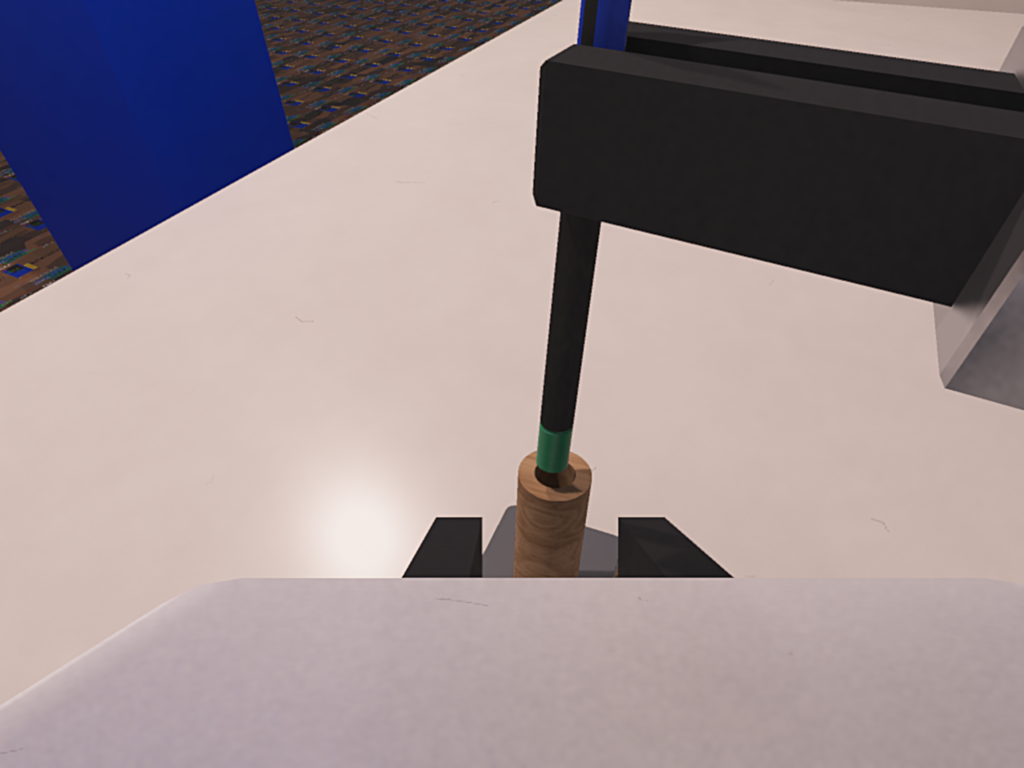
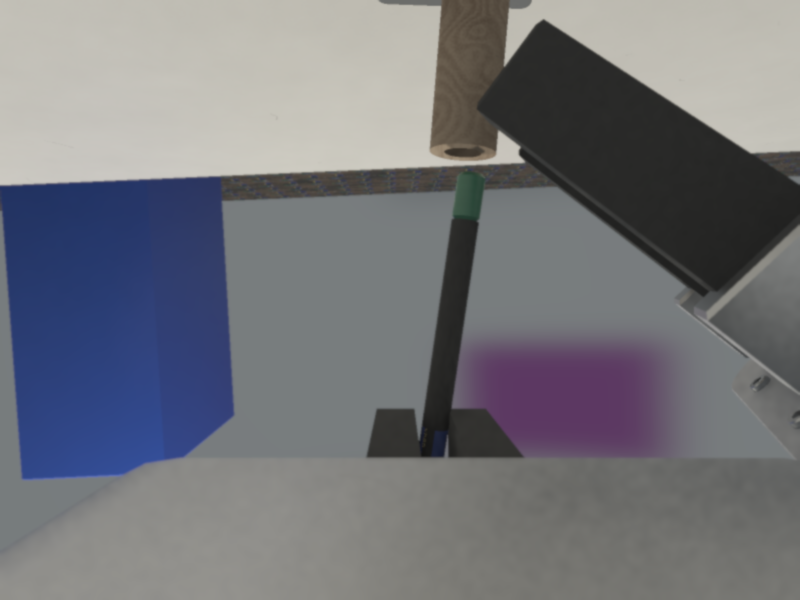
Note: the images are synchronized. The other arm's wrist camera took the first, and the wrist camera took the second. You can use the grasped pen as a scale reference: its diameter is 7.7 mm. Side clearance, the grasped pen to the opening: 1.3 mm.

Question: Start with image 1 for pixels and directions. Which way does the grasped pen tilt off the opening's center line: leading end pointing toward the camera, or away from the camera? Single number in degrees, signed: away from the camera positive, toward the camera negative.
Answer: -3
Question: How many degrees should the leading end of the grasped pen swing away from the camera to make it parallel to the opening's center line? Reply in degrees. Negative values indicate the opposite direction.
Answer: 3
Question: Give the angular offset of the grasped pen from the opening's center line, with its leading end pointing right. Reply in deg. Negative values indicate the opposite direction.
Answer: -1
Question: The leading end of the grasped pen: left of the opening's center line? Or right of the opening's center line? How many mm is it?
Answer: left, 1 mm
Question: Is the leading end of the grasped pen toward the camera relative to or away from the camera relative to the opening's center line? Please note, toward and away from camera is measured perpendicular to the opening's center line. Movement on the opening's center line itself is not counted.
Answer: toward
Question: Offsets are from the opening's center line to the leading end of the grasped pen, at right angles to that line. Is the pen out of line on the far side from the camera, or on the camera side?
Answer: On the camera side, 3 mm.
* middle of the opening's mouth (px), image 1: (555, 473)
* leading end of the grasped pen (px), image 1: (551, 465)
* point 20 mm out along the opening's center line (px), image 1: (561, 410)
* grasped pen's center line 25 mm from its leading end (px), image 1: (562, 376)
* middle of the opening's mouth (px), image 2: (462, 152)
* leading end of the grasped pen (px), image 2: (472, 174)
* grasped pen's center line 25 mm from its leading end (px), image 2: (458, 264)
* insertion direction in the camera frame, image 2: [0.08, -1.00, -0.05]
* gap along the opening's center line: 6 mm
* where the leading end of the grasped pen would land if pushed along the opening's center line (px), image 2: (473, 153)
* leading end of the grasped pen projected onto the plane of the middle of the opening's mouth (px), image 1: (550, 481)
